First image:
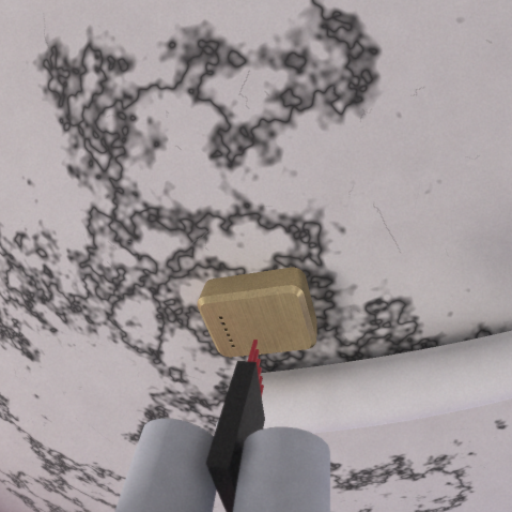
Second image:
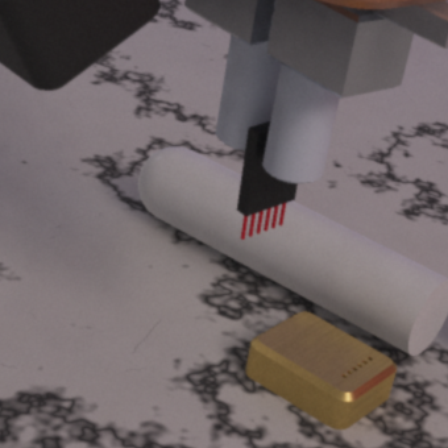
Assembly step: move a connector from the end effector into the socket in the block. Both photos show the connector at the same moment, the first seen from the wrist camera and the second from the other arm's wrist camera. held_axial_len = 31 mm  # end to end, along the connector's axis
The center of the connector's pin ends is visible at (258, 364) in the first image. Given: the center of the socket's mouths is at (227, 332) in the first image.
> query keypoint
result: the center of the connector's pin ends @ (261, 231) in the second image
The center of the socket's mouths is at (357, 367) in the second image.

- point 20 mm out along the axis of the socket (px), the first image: (214, 377)
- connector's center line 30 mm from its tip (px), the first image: (228, 487)
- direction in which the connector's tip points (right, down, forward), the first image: [0.03, -0.43, 0.90]
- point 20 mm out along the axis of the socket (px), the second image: (373, 307)
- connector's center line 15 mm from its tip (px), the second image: (270, 180)
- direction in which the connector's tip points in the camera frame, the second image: [-0.13, 0.78, 0.61]
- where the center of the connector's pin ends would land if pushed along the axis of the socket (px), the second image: (237, 358)
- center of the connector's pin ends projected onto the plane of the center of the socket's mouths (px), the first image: (278, 262)
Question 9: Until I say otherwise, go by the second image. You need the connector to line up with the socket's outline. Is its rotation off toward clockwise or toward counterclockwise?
It's off toward clockwise.
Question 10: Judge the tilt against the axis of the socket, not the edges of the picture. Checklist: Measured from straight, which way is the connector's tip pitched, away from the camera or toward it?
The tip is pitched 4° away from the camera.
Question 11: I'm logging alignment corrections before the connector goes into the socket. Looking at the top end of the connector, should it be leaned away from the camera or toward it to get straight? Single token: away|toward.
away
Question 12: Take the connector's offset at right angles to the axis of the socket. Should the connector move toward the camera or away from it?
away
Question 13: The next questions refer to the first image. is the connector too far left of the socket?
no
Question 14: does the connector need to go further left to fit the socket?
yes
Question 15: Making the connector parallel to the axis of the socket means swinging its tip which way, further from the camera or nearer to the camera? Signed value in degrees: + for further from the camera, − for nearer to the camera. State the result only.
-3
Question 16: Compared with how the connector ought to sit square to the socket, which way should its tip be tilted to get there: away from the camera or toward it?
Toward it
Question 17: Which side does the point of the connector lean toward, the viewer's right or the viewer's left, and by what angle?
The viewer's right, 3°
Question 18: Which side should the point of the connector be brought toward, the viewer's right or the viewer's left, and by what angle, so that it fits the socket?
The viewer's left, 3°
